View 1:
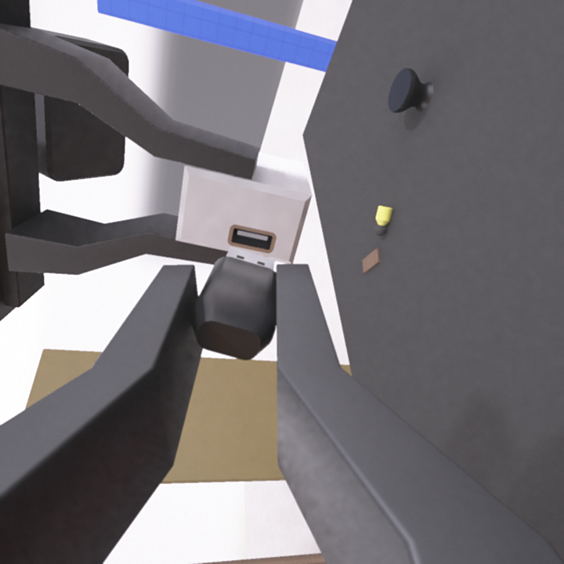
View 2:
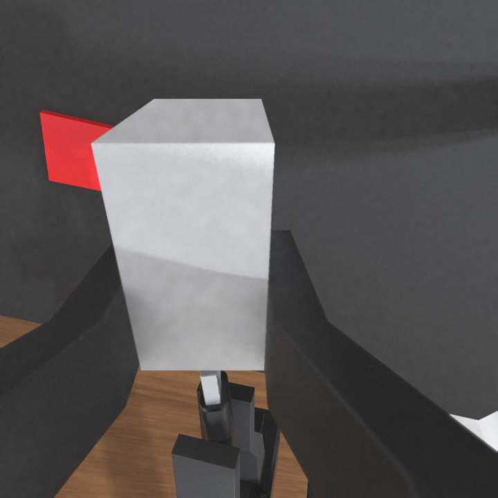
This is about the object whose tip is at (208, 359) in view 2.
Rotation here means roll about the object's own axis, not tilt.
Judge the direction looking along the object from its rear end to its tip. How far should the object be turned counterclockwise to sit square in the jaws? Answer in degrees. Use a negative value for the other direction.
17
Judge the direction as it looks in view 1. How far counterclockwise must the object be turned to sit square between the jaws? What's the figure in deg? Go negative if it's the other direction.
17
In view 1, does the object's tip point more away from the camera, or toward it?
away
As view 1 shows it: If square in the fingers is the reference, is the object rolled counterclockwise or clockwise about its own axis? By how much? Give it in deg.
17° clockwise
